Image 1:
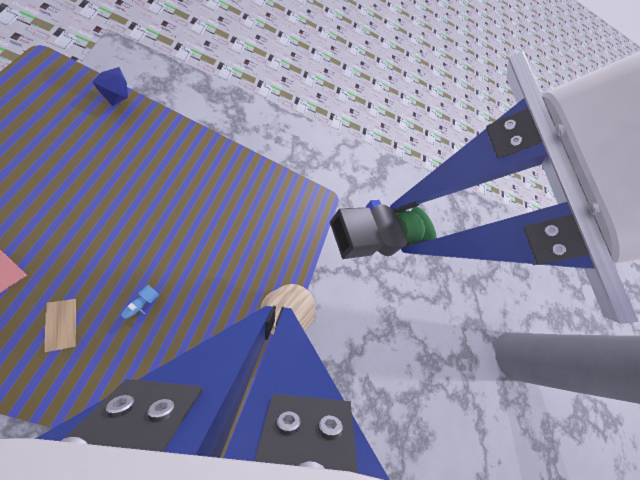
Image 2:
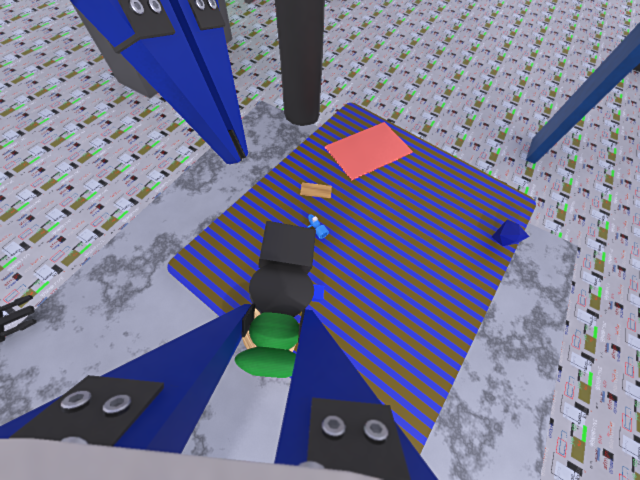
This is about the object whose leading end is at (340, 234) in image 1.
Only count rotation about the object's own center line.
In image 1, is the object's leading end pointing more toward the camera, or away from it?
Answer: toward

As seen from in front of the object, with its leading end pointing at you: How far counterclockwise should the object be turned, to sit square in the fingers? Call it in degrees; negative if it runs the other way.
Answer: -12

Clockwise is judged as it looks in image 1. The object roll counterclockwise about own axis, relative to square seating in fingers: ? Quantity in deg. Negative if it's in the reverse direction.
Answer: +12
